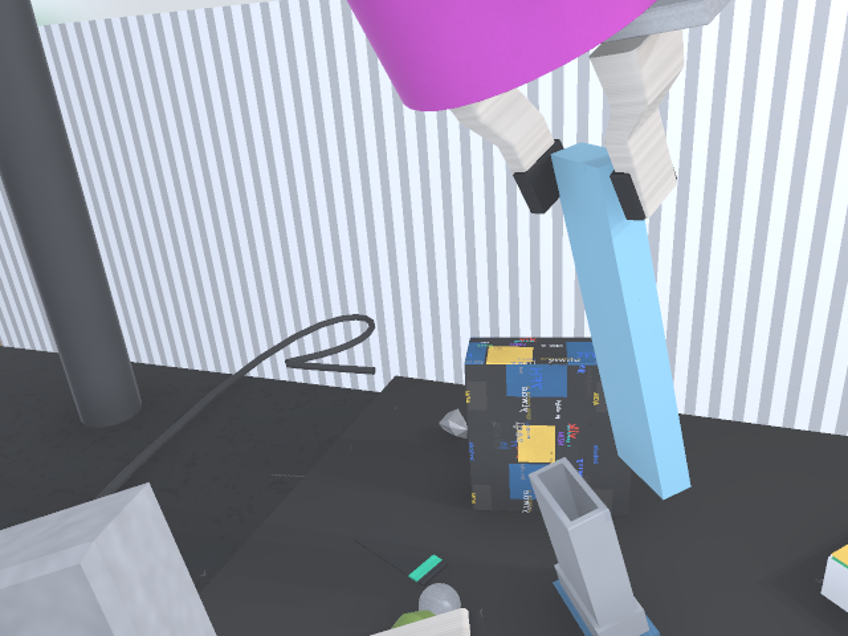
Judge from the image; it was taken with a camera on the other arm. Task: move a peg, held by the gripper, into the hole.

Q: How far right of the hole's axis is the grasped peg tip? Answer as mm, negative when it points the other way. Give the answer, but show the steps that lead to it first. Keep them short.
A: Tip at (652, 470), hole at (566, 490)
Gap along the axis ≈ 2.3 mm
Pushed straight in, it lands at (653, 474)
Its miss has a component of 88.7 px right
Scale that way ≈ 2.57 px/mm
Offset = 88.7 / 2.57 = 34.5 mm
Answer: 34.5
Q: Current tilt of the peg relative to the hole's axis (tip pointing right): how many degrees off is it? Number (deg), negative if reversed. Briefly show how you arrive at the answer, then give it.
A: Tip at (652, 470)
50 mm back along its center line: (631, 364)
If it were straight, that would be at (628, 367)
The difference has a component of 3.6 px right
At about 2.89 px/mm, that's 3.6 / 2.89 = 1.2 mm
Its back end leans asin(1.2 / 50) = 1° that way, so its tip points left
Answer: -1
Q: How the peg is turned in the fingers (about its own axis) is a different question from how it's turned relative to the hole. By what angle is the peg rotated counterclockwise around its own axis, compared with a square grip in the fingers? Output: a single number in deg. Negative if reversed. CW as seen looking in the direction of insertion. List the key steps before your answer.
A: Across its tip, its midline runs from (639, 476) to (665, 464)
Square in the fingers, that would run from (644, 479) to (661, 461)
So it's rolled about 23° clockwise
Answer: -23
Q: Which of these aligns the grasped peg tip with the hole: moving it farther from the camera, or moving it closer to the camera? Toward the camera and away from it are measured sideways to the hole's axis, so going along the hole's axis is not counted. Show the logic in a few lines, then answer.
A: Tip at (652, 470), hole at (566, 490)
Gap along the axis ≈ 2.3 mm
Pushed straight in, it lands at (653, 474)
Its miss has a component of 2.8 px closer to the camera
Scale that way ≈ 1.81 px/mm
Offset = 2.8 / 1.81 = 1.5 mm
Answer: Farther
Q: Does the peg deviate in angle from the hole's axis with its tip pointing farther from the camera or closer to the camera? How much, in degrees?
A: Closer, 1°
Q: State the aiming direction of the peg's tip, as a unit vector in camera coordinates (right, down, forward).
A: [0.30, 0.86, 0.42]
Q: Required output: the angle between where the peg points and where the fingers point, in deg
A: 14°
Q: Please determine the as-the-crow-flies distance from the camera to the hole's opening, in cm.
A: 28.6 cm
